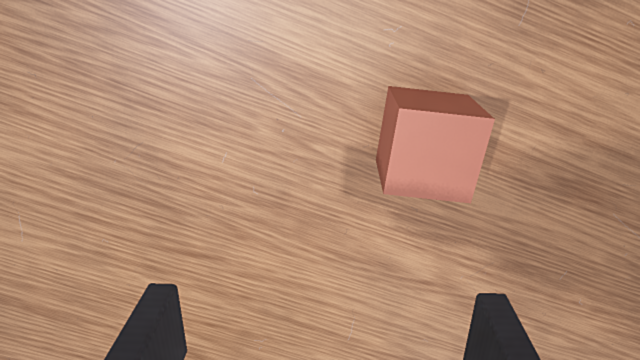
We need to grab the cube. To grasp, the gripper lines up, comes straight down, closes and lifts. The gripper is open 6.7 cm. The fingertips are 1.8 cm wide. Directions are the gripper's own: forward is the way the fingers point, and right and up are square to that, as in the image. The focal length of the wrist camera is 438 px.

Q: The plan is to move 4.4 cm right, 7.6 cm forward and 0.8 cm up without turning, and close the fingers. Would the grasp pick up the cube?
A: No

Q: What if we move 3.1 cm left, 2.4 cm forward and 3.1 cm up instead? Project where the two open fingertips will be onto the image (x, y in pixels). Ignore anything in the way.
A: (79, 156) and (339, 162)

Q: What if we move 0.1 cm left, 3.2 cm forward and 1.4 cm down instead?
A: (217, 279) and (431, 286)

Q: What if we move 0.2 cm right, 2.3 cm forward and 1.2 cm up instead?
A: (211, 224) and (459, 230)

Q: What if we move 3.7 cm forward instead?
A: (220, 233) and (435, 239)

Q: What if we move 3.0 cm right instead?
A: (312, 322) and (601, 331)

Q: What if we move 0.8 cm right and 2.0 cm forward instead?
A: (234, 269) and (478, 276)
